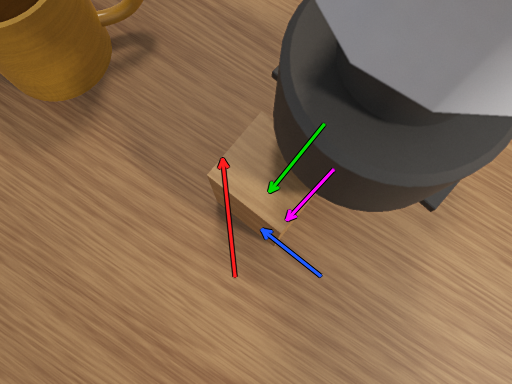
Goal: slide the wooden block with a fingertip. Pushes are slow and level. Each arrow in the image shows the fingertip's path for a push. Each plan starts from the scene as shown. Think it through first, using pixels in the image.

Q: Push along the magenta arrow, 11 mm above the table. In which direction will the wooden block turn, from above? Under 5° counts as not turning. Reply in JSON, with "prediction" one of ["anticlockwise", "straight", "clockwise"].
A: Center of mass: (268, 185)
Path: (333, 169) to (287, 219)
Looking along the push, its line passes 20 mm left of the center of mass.
Pushing on the left turns it clockwise.
Answer: {"prediction": "clockwise"}

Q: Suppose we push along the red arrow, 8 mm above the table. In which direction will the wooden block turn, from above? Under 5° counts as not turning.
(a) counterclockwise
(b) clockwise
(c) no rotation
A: Center of mass: (268, 185)
Path: (235, 276) to (222, 159)
Looking along the push, its line passes 25 mm left of the center of mass.
Pushing on the left turns it clockwise.
Answer: b
